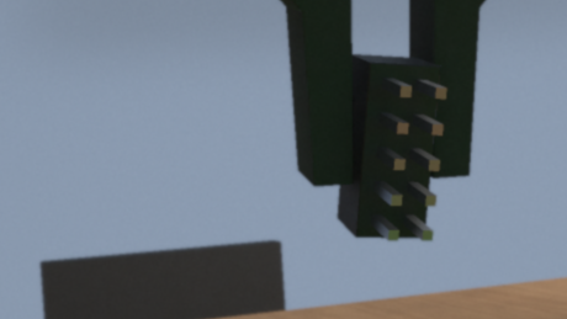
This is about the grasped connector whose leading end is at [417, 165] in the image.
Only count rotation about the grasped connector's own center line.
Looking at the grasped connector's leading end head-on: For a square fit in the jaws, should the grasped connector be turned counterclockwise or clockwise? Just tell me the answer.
Counterclockwise
